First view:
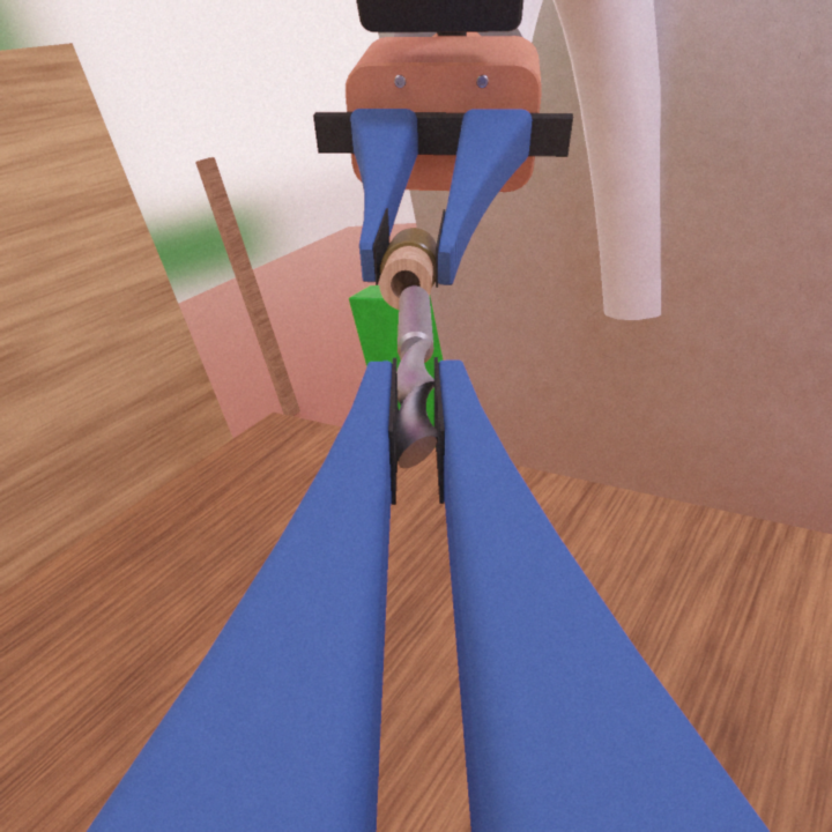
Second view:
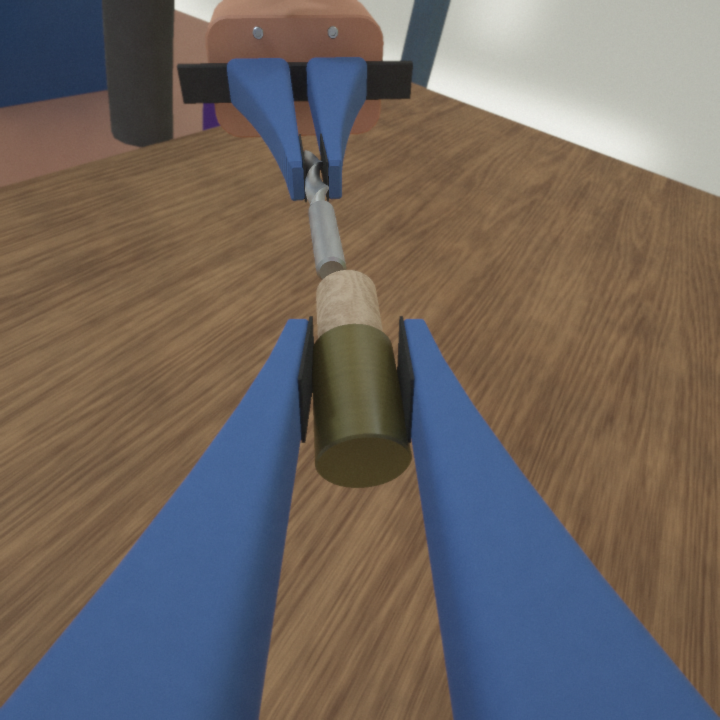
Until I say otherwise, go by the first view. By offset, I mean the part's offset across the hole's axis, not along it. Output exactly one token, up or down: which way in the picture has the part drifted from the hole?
down

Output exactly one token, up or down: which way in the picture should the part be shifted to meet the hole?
up

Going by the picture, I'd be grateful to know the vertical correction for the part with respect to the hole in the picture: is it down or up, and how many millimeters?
Up, 1 mm

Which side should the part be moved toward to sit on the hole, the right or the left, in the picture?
left

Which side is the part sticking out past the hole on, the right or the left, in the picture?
right

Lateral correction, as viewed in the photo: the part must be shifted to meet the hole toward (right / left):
Left

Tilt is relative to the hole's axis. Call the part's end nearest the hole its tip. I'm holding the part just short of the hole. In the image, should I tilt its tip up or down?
Down

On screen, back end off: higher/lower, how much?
Lower, 4°

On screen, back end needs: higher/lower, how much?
Higher, 4°

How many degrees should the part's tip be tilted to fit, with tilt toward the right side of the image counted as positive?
3°

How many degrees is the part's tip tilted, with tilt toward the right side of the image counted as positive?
-3°
